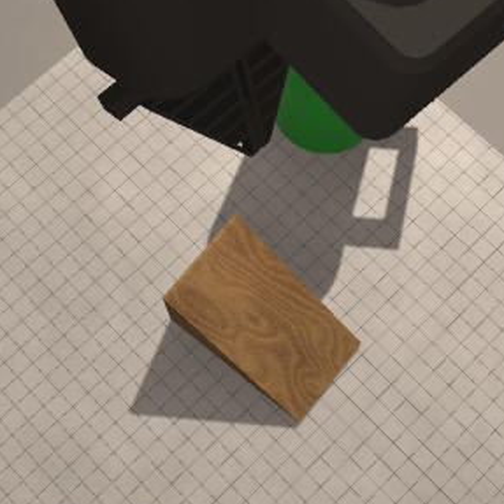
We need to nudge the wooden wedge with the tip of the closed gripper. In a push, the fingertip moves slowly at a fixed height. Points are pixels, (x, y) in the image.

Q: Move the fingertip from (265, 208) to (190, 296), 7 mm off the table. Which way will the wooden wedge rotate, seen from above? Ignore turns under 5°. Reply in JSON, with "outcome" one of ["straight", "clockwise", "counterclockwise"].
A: {"outcome": "counterclockwise"}
